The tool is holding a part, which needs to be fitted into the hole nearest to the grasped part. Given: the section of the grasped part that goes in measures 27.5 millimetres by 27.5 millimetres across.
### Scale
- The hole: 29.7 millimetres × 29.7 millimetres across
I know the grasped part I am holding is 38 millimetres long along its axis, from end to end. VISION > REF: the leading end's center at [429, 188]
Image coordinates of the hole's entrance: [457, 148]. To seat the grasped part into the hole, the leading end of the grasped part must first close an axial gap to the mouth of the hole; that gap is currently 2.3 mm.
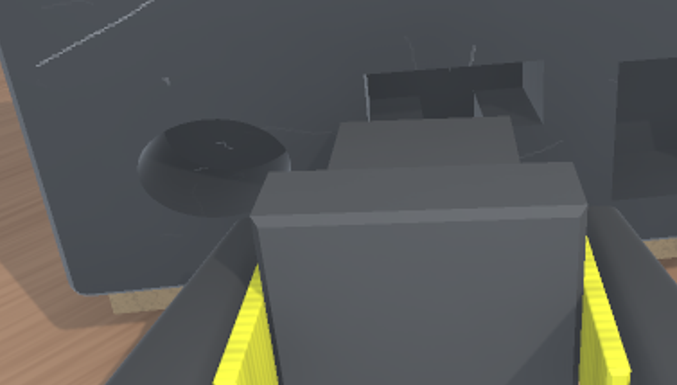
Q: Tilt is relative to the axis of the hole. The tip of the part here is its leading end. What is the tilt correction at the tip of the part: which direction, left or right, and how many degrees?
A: Left, 6°
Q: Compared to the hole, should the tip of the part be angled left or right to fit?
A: Left.
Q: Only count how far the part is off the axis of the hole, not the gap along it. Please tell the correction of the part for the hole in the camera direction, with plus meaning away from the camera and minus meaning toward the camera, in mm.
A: -5.2 mm
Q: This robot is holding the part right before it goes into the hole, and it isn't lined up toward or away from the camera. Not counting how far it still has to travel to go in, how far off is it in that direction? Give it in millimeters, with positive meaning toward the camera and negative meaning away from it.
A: -5.2 mm
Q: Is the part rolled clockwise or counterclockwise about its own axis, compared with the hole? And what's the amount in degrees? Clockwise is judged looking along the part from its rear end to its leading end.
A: 0 degrees
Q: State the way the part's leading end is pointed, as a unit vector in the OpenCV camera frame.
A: [0.00, -0.40, 0.91]
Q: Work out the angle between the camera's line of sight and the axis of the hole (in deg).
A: 28
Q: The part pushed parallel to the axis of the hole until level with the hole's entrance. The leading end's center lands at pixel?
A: [427, 182]
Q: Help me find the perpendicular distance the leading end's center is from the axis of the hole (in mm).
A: 8.2
